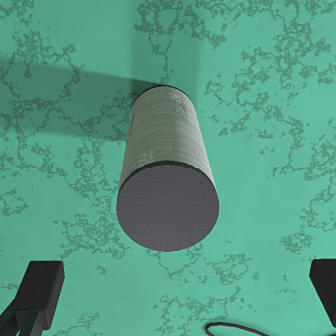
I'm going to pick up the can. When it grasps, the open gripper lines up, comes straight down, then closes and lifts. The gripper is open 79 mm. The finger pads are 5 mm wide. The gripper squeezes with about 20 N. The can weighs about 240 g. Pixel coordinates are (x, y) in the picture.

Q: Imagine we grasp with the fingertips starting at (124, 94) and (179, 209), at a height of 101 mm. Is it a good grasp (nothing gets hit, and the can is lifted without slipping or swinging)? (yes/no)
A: no
